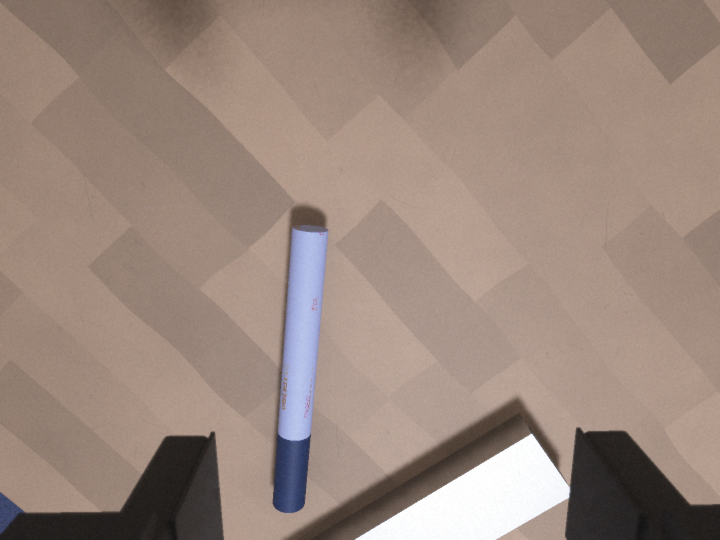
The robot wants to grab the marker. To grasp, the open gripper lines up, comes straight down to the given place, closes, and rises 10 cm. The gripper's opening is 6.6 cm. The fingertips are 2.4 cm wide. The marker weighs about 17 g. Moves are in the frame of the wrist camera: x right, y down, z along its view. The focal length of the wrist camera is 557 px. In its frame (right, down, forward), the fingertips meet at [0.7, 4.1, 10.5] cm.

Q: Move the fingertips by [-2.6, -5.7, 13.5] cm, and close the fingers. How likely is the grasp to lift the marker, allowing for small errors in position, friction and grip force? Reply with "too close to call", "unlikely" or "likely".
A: too close to call

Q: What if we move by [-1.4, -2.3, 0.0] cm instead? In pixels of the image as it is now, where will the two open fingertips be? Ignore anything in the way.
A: [147, 363] and [497, 359]

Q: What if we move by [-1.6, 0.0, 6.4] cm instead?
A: [219, 404] and [437, 402]

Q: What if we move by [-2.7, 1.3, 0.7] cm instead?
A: [95, 539] and [425, 535]

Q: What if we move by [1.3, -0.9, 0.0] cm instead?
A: [287, 438] and [637, 434]

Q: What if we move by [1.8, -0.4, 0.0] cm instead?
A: [313, 465] and [663, 461]

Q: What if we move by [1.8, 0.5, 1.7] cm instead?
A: [320, 477] and [620, 473]
